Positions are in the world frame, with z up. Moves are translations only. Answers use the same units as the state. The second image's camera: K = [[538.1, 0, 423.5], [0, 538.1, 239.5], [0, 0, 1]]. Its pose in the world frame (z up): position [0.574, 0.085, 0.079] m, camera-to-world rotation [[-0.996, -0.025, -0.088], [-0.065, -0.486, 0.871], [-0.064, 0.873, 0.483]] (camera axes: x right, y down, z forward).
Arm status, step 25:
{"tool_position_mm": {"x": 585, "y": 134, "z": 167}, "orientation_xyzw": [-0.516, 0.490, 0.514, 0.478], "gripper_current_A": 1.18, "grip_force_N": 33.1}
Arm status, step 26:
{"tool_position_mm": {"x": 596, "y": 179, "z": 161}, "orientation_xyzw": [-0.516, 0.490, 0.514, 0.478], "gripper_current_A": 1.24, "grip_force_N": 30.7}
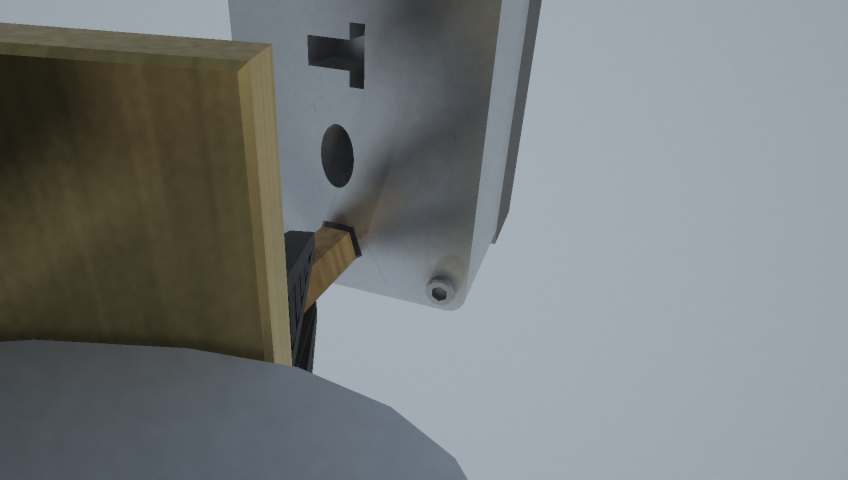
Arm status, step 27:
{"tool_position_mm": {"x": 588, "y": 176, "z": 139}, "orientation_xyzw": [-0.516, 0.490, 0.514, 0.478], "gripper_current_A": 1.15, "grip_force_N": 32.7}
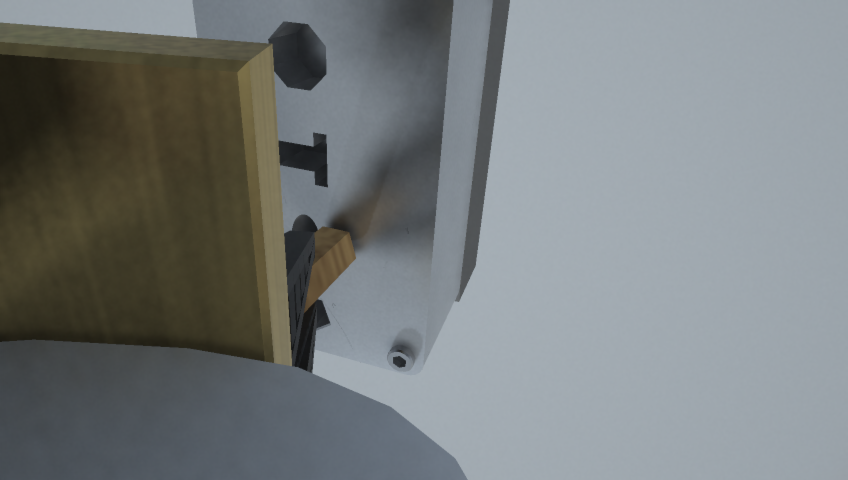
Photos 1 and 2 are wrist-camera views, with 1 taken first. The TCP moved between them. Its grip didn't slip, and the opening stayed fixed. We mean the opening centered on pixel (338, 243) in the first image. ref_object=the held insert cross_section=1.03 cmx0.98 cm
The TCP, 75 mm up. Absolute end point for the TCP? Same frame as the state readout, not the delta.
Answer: {"x": 588, "y": 176, "z": 214}
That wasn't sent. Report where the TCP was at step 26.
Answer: {"x": 596, "y": 179, "z": 161}
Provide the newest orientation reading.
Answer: [-0.516, 0.490, 0.514, 0.478]
